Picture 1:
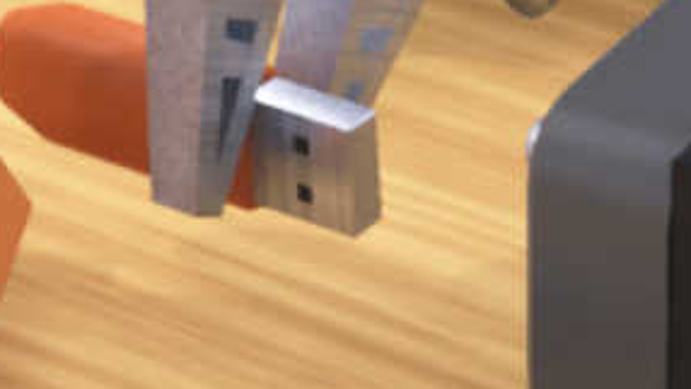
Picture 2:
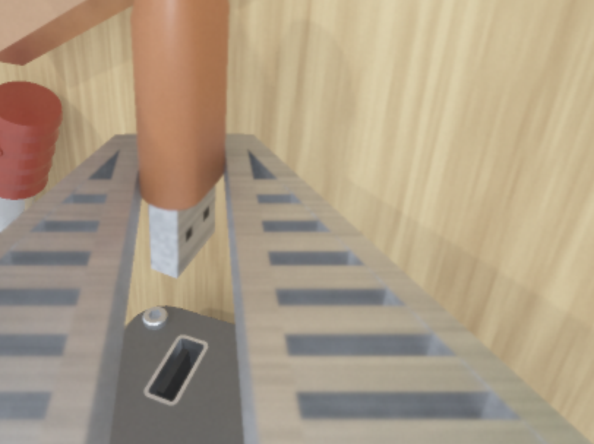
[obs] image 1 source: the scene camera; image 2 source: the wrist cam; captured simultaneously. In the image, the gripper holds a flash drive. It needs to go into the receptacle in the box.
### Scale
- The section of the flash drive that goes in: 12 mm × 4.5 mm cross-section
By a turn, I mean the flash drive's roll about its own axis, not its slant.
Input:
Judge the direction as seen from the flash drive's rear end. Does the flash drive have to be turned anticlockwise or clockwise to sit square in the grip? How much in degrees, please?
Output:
28 degrees anticlockwise
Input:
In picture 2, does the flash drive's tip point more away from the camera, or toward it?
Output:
away
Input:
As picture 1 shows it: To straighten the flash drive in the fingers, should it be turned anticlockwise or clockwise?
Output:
clockwise
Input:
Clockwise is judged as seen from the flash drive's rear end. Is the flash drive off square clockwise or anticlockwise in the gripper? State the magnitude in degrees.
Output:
28 degrees clockwise
